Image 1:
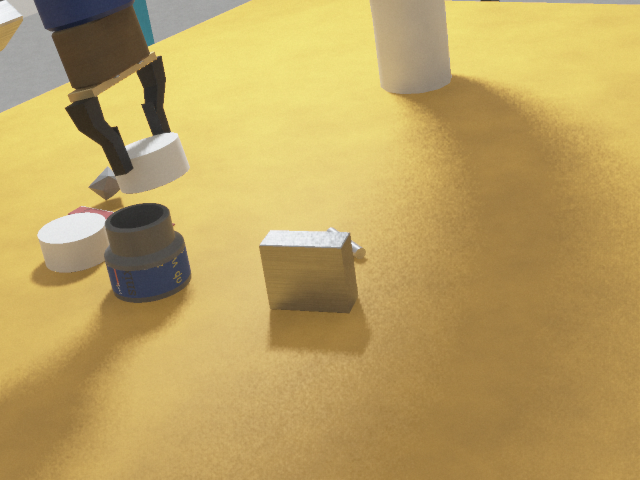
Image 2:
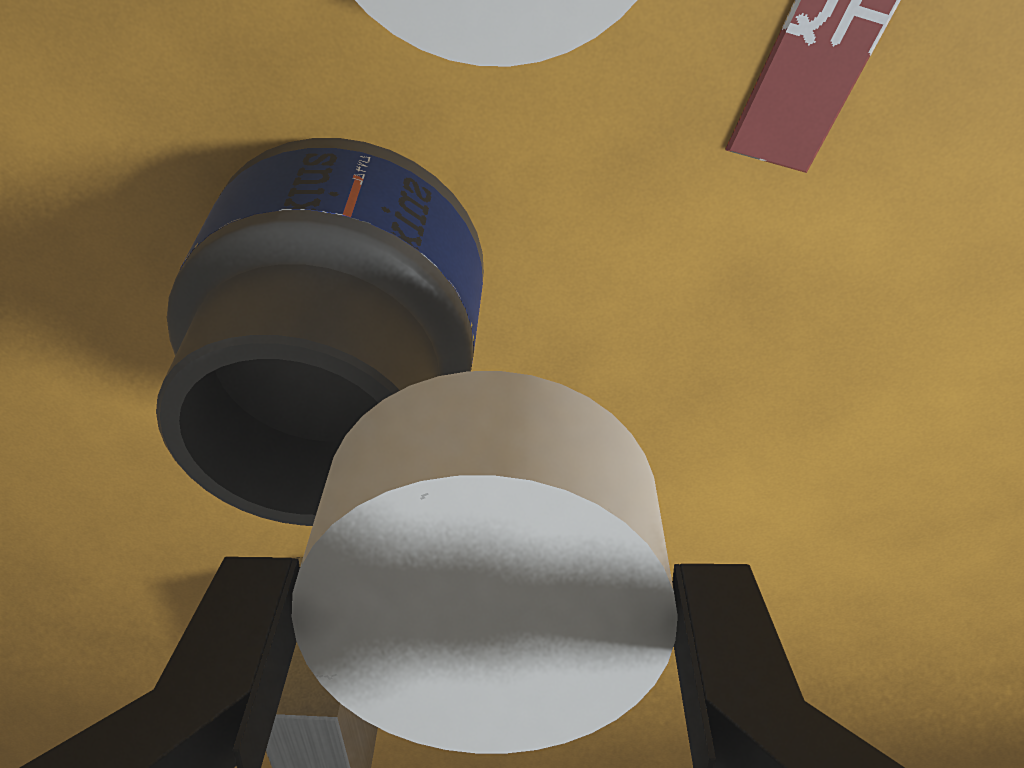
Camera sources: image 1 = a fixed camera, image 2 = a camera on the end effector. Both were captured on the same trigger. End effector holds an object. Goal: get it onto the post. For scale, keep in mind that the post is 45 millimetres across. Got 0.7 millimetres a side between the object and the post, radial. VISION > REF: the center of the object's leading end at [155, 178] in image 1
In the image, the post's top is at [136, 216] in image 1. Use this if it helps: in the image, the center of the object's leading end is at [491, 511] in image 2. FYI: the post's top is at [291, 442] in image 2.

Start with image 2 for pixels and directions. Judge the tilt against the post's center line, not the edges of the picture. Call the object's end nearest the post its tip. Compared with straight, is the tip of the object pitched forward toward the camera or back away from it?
The tip is pitched back away from the camera.
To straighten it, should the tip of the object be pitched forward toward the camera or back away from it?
The tip should be pitched forward toward the camera.
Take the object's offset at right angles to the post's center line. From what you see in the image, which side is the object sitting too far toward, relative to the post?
The right
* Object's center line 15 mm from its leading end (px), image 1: [148, 159]
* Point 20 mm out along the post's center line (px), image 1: [130, 189]
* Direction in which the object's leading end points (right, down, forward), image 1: [0.29, 0.89, 0.35]
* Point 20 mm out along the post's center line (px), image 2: [261, 538]
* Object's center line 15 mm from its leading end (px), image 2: [487, 578]
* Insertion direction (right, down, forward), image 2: [0.05, -0.67, 0.74]
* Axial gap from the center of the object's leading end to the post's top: 12.8 mm
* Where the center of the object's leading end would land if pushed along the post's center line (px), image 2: [496, 451]
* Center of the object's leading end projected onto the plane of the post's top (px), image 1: [159, 195]
